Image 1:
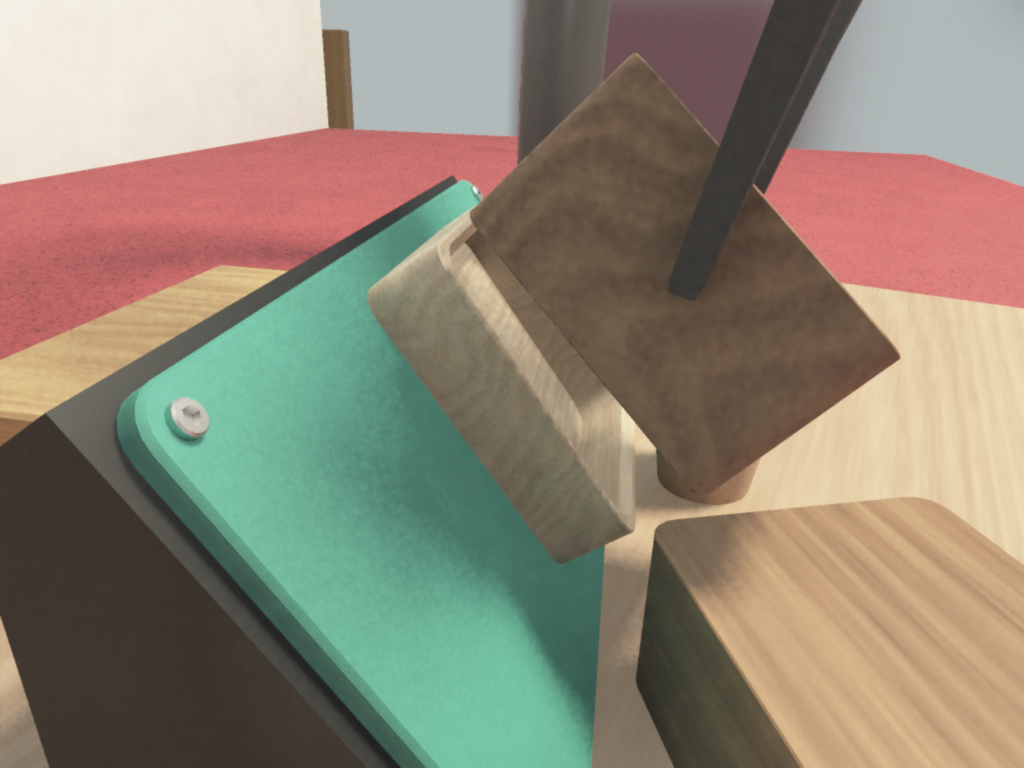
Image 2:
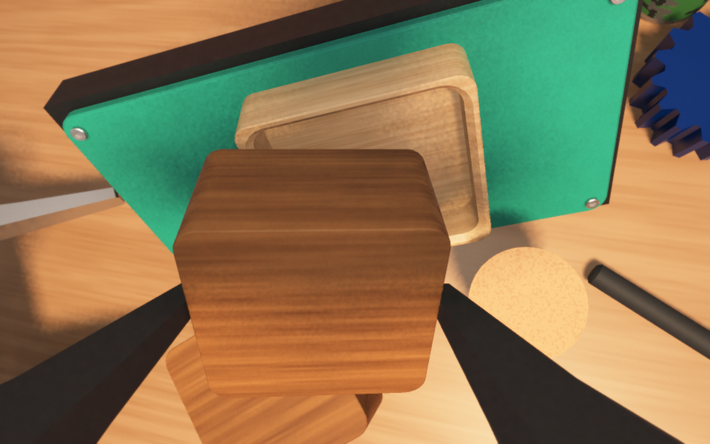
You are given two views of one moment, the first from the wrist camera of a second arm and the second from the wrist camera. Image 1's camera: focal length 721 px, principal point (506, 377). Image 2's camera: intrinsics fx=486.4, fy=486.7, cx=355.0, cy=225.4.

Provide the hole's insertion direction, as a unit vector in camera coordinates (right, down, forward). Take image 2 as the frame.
[-0.01, -0.75, 0.67]
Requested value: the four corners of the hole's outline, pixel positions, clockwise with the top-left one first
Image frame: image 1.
(505, 202), (629, 392), (626, 517), (450, 260)
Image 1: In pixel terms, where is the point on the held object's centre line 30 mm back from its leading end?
(739, 232)
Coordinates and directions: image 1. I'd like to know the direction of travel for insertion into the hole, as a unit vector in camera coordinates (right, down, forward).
[-0.82, 0.46, 0.34]
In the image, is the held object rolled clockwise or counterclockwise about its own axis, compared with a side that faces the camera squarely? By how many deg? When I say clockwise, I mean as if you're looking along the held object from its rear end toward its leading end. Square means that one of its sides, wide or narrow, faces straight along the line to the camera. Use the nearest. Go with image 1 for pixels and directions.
clockwise, 3°
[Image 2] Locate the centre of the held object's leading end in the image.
(317, 236)
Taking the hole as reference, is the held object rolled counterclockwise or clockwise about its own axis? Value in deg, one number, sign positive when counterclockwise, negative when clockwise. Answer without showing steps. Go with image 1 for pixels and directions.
-17
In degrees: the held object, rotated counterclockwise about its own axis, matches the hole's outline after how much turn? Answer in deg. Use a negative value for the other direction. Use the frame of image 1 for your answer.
17
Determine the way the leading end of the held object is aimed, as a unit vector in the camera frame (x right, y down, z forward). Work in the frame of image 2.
[-0.05, -0.61, 0.79]
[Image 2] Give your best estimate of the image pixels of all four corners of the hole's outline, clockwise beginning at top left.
(245, 139), (462, 87), (481, 235), (315, 264)
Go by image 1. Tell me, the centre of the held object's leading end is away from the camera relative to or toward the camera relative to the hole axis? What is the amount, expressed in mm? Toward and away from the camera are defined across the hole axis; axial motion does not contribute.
toward, 17.4 mm
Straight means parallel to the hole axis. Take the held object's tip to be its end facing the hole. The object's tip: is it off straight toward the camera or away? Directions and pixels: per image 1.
Toward, by 2°.
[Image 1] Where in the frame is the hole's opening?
(558, 340)
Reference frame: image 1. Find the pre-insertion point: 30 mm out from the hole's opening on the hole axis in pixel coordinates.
(683, 269)
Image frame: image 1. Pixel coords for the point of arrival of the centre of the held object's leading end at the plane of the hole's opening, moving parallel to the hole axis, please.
(550, 373)
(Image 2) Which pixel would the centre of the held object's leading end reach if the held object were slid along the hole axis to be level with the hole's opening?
(319, 204)
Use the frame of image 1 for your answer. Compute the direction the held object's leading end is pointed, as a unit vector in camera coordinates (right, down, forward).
[-0.72, 0.62, 0.30]
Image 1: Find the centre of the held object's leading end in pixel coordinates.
(608, 341)
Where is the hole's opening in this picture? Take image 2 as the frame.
(375, 192)
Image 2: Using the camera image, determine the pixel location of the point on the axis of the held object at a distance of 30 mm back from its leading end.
(316, 313)
